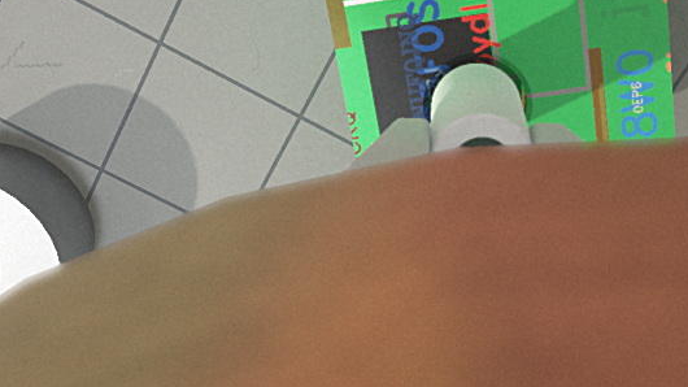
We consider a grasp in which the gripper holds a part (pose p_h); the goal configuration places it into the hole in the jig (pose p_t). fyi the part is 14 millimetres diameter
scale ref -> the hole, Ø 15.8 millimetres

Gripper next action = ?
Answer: Move the part 1 mm farther from the camera. Then slide it straight in.
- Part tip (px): (476, 106)
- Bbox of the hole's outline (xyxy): [428, 58, 526, 152]
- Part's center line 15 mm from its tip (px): (479, 138)
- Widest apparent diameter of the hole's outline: 98 px
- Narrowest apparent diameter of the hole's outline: 93 px
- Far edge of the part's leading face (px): (480, 148)
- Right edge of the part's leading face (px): (520, 101)
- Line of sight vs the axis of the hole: 17°
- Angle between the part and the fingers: 0°
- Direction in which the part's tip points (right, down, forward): [0.03, -0.35, 0.94]
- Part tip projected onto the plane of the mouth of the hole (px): (475, 101)
